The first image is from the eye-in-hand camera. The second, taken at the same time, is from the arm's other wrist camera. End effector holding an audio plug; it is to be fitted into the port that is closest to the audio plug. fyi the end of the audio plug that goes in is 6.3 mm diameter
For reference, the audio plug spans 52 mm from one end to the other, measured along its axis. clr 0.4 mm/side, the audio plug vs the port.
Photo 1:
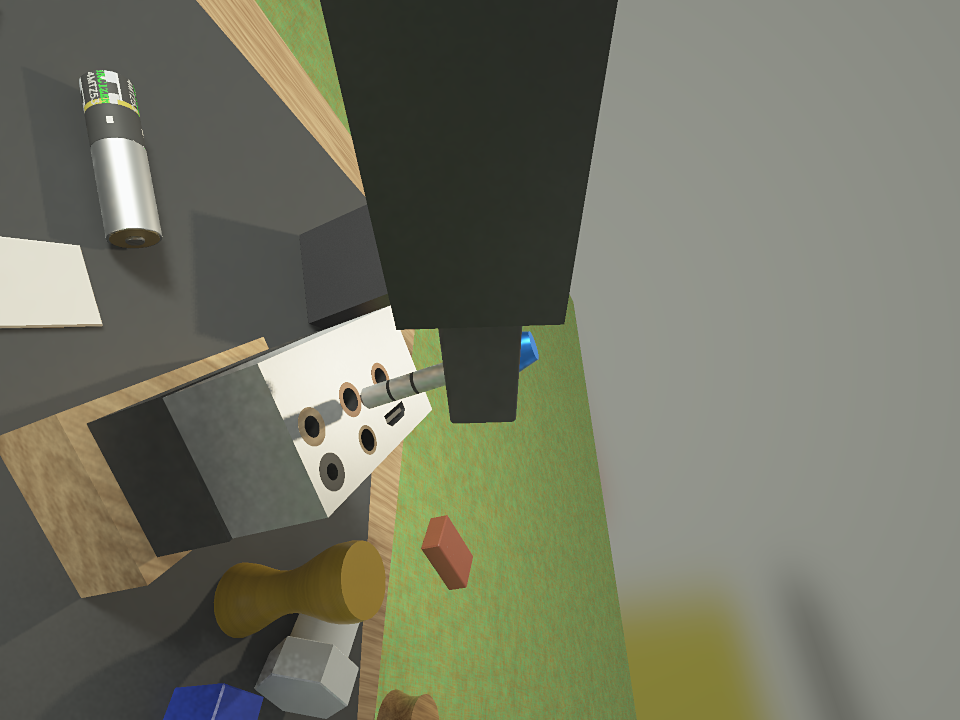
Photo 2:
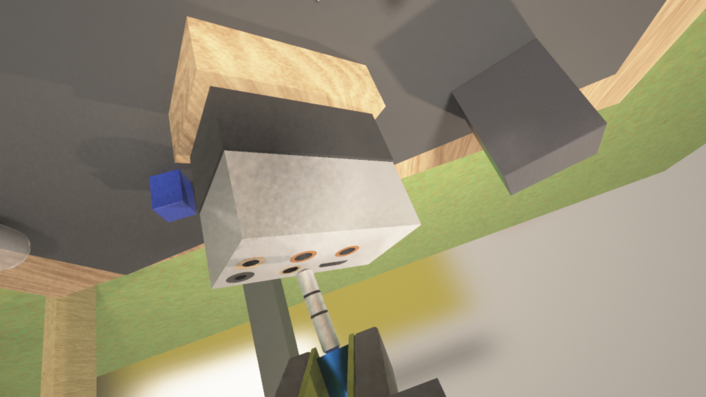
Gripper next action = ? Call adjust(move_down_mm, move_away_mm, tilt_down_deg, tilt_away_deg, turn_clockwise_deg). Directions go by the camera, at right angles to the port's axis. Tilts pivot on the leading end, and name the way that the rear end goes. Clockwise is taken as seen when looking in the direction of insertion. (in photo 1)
adjust(-1.1, 0.9, 1, -5, 0)
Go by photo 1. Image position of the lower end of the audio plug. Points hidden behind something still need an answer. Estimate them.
[364, 399]
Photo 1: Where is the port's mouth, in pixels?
[350, 399]
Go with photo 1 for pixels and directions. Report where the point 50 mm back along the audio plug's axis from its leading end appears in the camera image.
[526, 347]
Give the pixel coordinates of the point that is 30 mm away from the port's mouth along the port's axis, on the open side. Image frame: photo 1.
[439, 372]
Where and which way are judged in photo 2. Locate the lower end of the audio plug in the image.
[303, 270]
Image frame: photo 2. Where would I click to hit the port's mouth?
[303, 256]
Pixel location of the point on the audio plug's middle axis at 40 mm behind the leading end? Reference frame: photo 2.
[343, 381]
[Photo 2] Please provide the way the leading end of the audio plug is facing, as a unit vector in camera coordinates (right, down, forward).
[-0.39, -0.85, 0.36]
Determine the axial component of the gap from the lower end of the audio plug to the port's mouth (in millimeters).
5.2 mm
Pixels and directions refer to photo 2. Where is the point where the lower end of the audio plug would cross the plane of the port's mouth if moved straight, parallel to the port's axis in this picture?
[299, 258]
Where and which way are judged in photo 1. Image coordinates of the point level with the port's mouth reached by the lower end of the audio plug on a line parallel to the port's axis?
[349, 403]
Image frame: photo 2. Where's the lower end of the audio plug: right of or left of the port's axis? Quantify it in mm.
left, 1.4 mm
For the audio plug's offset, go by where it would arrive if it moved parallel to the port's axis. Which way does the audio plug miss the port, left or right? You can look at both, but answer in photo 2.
left
